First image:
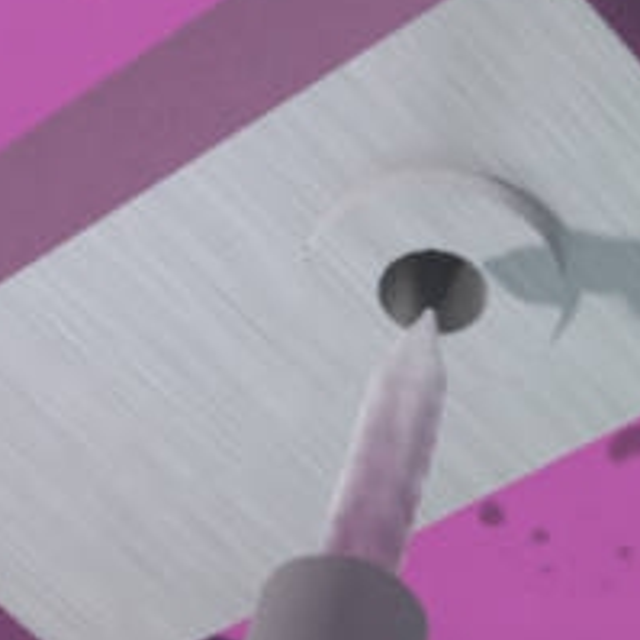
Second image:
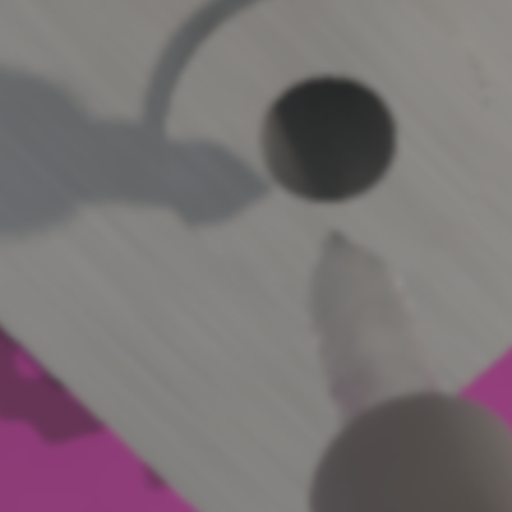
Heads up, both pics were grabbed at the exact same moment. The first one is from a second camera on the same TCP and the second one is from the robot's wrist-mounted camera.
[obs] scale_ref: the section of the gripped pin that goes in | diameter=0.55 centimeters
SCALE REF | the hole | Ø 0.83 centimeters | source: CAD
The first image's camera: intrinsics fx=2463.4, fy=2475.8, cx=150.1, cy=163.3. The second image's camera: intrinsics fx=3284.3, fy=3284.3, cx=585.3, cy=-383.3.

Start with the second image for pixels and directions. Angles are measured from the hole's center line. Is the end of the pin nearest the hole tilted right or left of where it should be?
left
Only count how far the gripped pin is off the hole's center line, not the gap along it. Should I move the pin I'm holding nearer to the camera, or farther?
I should move it nearer.
